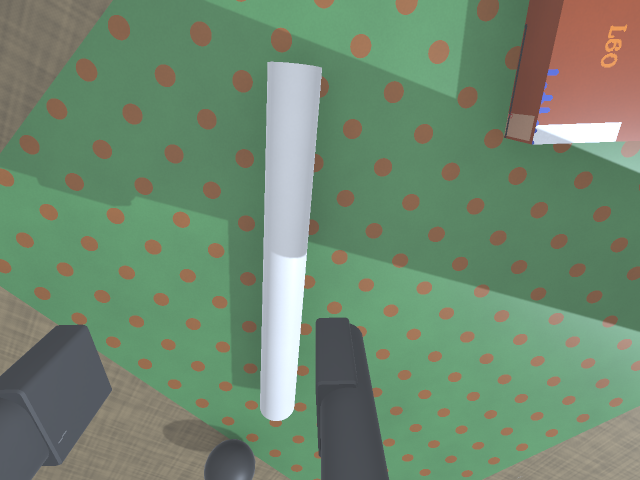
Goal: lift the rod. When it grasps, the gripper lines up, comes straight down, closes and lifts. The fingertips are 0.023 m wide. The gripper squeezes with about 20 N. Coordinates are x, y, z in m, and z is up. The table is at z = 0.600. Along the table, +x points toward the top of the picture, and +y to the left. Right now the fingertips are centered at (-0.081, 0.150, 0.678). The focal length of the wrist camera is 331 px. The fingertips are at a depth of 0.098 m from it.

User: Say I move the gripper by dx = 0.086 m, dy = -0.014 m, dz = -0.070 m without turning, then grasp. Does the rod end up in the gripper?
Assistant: Yes

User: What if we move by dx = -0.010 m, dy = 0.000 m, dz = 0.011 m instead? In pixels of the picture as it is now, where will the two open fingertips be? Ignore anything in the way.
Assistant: (87, 415) and (317, 409)

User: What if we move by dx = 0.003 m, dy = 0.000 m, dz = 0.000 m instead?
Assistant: (98, 350) and (317, 344)
